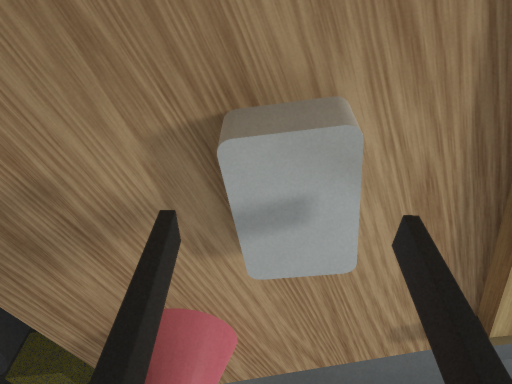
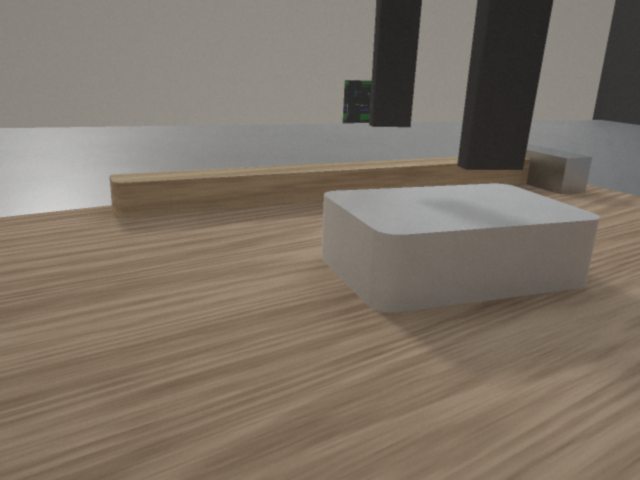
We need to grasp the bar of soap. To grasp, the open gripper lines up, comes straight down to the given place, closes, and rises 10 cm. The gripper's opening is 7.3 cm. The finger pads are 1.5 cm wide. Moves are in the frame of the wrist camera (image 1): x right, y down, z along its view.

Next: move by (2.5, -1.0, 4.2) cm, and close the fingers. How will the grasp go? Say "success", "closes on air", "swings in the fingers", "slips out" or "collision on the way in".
collision on the way in

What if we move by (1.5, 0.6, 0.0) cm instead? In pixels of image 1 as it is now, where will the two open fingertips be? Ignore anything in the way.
(222, 244) and (441, 248)

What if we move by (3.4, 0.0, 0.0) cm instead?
(279, 226) and (498, 231)

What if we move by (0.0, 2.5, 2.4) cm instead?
(191, 282) and (372, 286)

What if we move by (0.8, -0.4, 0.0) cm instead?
(202, 215) and (420, 220)

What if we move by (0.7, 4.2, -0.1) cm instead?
(197, 352) and (418, 358)

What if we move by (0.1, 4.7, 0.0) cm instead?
(182, 365) and (400, 370)

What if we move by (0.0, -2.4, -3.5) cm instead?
(146, 136) and (461, 142)
